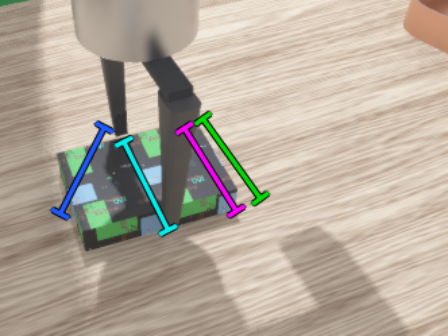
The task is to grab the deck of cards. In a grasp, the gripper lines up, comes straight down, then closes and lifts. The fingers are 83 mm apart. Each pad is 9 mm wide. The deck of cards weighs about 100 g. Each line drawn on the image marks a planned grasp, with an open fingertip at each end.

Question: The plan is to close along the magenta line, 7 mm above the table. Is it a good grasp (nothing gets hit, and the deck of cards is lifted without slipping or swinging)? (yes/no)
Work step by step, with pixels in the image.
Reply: Open fingertips: (184, 128) and (236, 211)
Way in: clear.
The fingers overlap it by 12 mm from their tips.
Width at the pads: 68 mm
Once gripped, the pads press on it head-on.
Weight: about 100 g
Center of mass: (144, 181), 46 mm horizontally from the middle of where it's gripped
The pads can hold that.
Answer: yes
